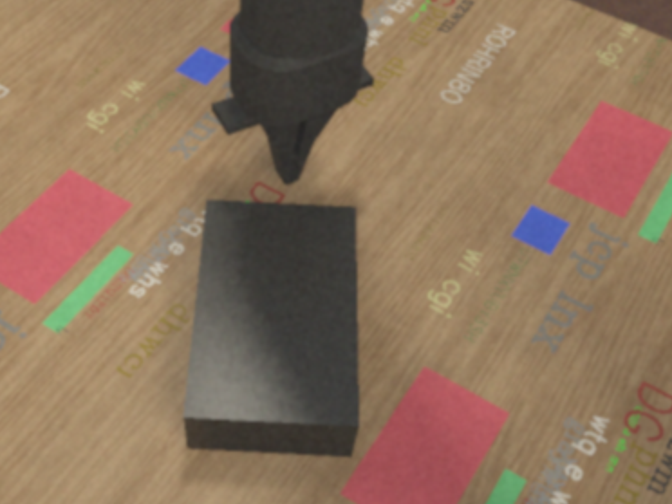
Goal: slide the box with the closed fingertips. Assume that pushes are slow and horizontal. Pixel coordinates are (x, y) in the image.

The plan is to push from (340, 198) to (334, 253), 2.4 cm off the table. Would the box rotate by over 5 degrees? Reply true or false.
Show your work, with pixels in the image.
In the image, it goes mostly down.
The center of mass is at (275, 322). Projected to the push's height, it's at (275, 316).
The push's line passes right of the center of mass.
Pushing down, right of the center of mass, turns it clockwise.
Answer: true
